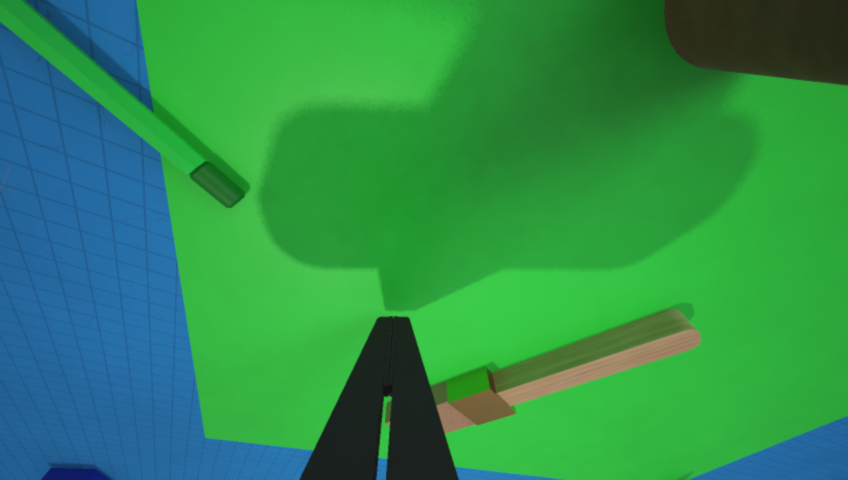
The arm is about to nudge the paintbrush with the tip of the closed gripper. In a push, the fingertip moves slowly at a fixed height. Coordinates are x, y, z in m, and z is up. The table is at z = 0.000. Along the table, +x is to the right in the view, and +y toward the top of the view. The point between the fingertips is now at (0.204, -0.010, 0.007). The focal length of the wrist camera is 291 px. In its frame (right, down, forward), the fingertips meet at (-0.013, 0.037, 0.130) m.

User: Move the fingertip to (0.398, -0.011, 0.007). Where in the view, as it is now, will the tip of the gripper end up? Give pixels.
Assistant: (816, 318)

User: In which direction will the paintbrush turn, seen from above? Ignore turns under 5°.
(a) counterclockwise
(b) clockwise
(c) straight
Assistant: c
